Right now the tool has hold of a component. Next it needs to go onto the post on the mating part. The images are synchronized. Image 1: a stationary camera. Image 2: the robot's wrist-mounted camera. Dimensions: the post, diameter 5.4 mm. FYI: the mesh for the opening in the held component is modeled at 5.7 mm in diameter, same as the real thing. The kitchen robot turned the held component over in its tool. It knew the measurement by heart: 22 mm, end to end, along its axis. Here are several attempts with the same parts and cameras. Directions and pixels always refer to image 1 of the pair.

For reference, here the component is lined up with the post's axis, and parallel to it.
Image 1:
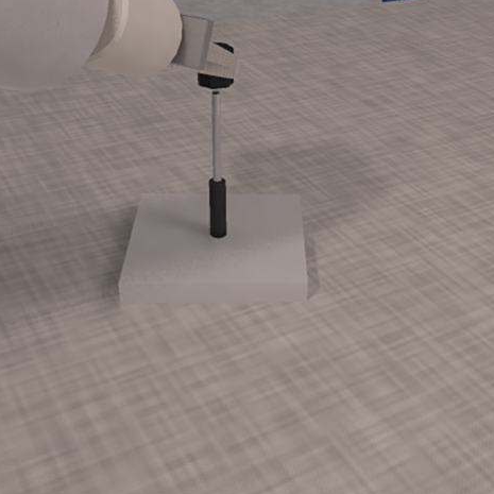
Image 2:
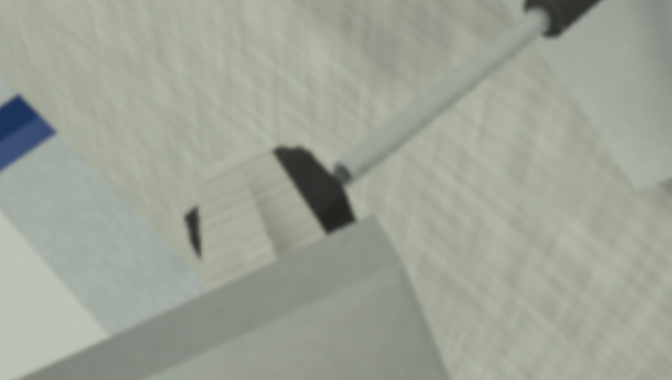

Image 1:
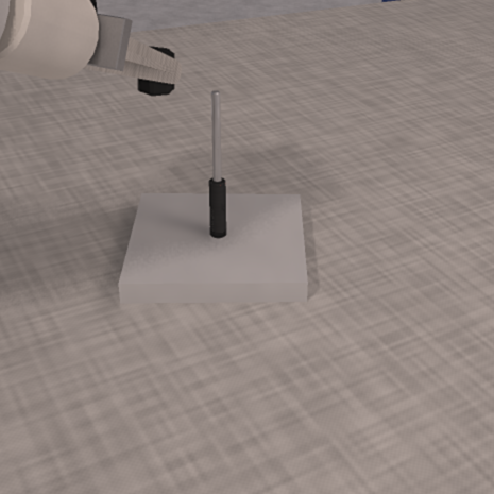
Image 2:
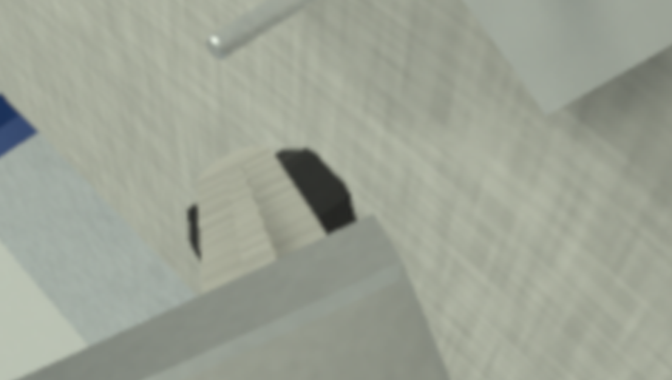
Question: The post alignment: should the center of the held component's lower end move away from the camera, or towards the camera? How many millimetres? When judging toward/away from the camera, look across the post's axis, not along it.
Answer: Away, 4 mm

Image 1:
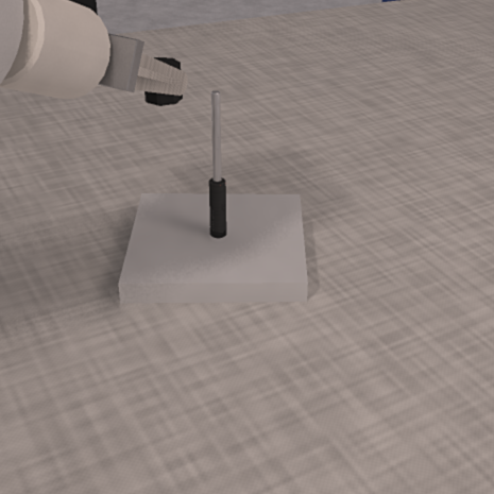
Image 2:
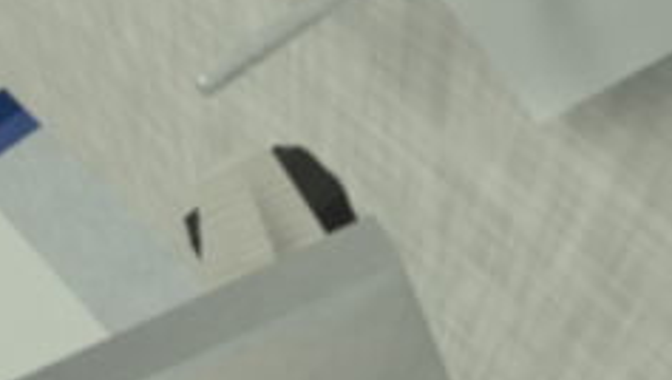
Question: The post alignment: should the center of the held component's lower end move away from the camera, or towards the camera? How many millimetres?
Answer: Away, 13 mm

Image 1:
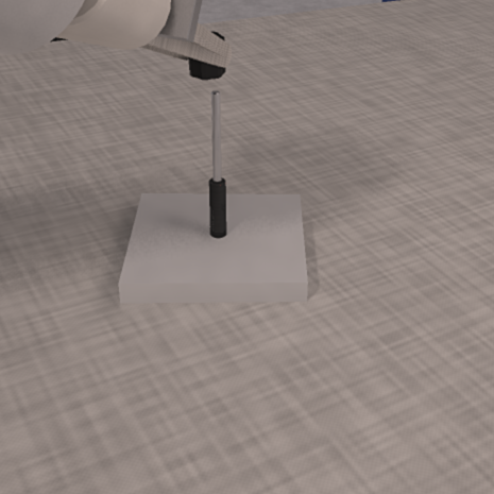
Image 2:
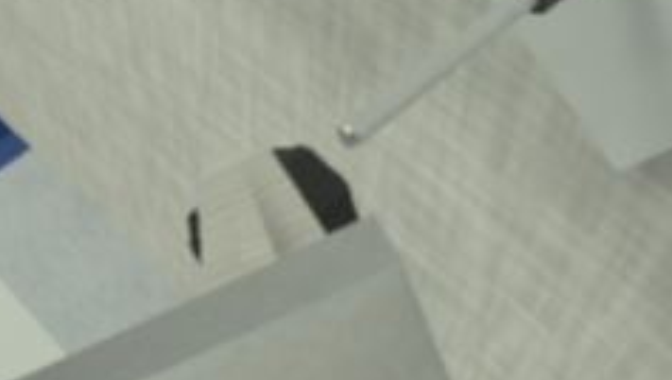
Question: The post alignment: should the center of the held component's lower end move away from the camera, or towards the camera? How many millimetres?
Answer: Away, 1 mm

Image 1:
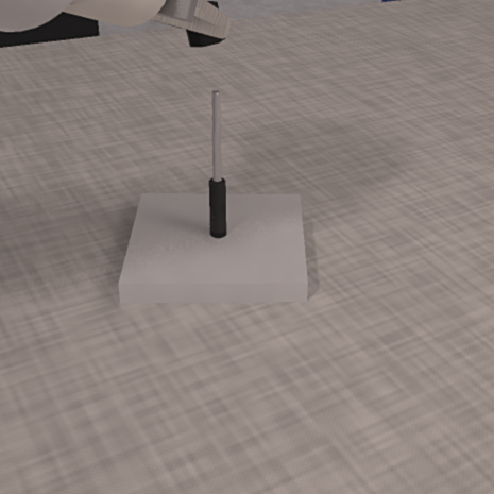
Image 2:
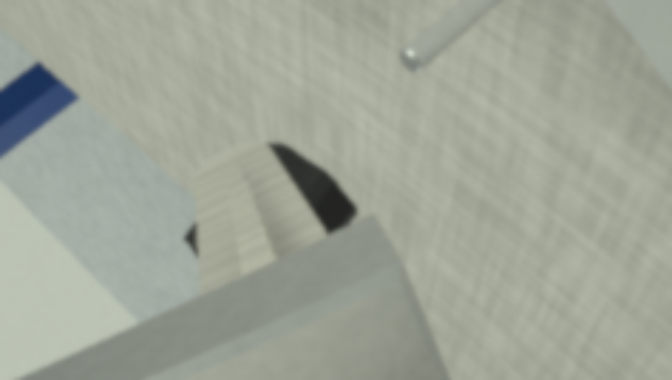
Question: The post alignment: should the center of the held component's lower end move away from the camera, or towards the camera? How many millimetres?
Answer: Towards, 2 mm

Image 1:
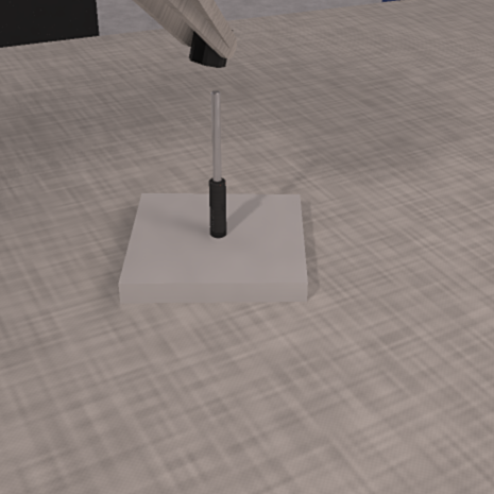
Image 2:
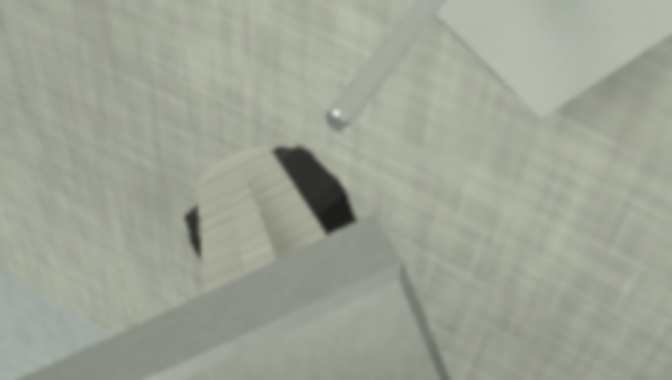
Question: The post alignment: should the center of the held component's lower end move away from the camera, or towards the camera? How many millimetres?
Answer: Away, 9 mm
